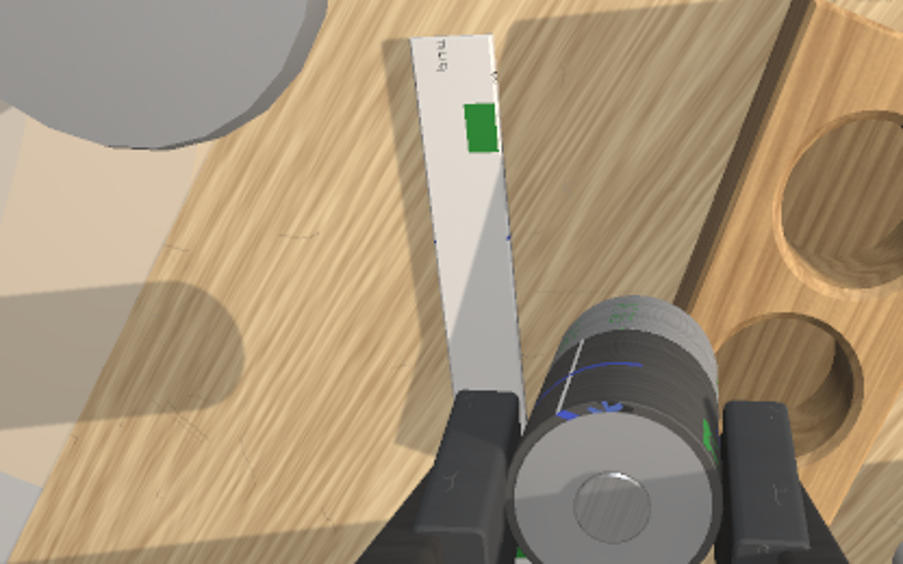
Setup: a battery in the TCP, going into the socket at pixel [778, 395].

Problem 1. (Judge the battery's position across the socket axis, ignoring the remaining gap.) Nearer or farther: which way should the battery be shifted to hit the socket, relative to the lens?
Farther
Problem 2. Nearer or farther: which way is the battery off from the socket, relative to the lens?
Nearer
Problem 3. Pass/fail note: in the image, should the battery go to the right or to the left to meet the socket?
To the right
